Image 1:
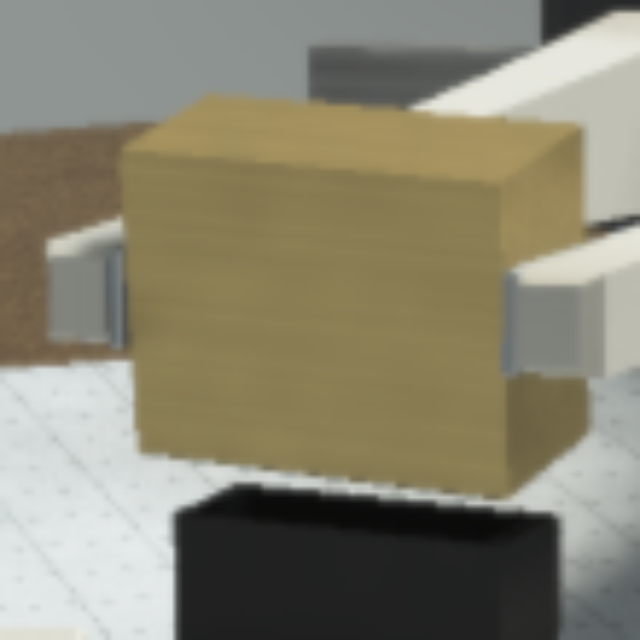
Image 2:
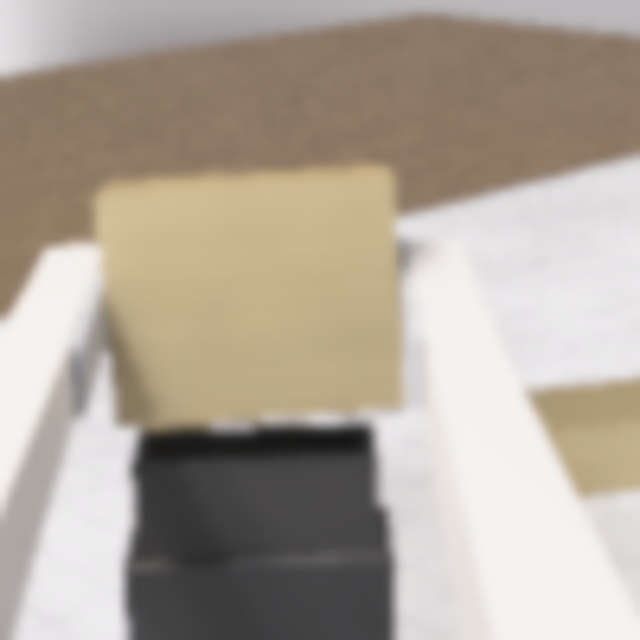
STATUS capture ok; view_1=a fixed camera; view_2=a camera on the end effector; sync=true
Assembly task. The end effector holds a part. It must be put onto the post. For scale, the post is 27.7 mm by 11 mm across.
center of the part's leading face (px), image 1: [361, 446]
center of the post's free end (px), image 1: [364, 513]
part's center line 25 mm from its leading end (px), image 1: [349, 139]
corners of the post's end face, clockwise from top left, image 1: [172, 513], [237, 482], [560, 514], [499, 547]
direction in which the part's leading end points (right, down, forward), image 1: [0.12, 0.91, 0.40]
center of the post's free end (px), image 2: [255, 441]
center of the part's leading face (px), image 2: [262, 405]
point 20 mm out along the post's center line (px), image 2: [247, 272]
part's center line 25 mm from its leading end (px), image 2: [246, 183]
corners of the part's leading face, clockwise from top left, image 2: [128, 399], [399, 381], [406, 411], [114, 430]
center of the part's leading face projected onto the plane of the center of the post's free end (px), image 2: [264, 446]
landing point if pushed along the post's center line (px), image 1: [361, 507]
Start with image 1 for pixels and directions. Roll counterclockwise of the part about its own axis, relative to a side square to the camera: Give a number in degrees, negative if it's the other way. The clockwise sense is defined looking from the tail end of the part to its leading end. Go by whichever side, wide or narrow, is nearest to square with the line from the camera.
-27
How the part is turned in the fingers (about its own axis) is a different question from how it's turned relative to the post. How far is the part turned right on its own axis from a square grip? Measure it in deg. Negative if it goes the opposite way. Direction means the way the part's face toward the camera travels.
0
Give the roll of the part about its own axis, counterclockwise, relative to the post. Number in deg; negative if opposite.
0
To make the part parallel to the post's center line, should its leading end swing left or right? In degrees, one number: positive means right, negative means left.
-2
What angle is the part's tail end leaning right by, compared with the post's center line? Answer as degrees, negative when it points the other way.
-2
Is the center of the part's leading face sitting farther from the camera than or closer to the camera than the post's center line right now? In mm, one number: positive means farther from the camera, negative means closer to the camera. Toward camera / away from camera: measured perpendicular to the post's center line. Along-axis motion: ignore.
+1.9
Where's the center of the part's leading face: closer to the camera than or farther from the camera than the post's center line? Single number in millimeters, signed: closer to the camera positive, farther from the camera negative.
-1.9
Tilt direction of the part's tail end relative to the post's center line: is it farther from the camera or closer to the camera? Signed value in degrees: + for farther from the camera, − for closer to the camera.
-7
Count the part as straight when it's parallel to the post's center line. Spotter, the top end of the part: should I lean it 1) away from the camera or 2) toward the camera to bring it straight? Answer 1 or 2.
1
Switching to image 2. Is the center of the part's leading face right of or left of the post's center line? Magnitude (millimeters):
right, 1.0 mm
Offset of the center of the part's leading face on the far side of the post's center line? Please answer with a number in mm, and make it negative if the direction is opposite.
-1.7
